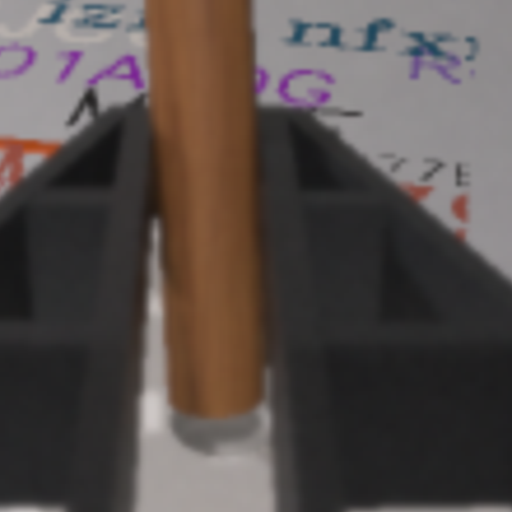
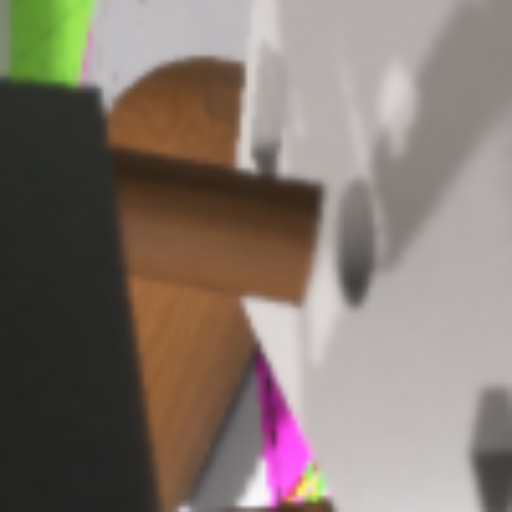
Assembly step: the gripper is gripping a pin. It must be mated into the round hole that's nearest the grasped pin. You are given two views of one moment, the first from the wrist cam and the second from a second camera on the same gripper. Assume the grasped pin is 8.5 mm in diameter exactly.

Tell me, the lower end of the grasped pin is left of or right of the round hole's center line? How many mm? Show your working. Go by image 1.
Tip at (216, 395), round hole at (223, 420)
Gap along the axis ≈ 2.8 mm
Pushed straight in, it lands at (216, 419)
Its miss has a component of 7.5 px left
Scale that way ≈ 11.54 px/mm
Offset = 7.5 / 11.54 = 0.6 mm
So: 0.6 mm left
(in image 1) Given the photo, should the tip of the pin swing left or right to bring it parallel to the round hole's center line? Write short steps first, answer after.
Tip at (216, 395)
30 mm back along its center line: (201, 49)
If it were straight, that would be at (218, 82)
The difference has a component of 18.4 px left
At about 13.27 px/mm, that's 18.4 / 13.27 = 1.4 mm
Its back end leans asin(1.4 / 30) = 3° that way, so its tip points right
So: left
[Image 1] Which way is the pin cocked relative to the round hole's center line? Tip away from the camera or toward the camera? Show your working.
If it were straight, the pin would be seen about 49° from end-on
It's seen about 63° from end-on
Its back end leans 63 - 49 = 14° away from the camera, so its tip points toward the camera
So: toward
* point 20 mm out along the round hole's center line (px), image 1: (226, 228)
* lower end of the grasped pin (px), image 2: (312, 245)
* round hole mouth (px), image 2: (354, 240)
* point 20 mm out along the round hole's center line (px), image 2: (57, 236)
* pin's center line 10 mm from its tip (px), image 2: (166, 218)
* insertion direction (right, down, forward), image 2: [0.99, 0.02, 0.15]
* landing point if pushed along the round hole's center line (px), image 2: (352, 246)
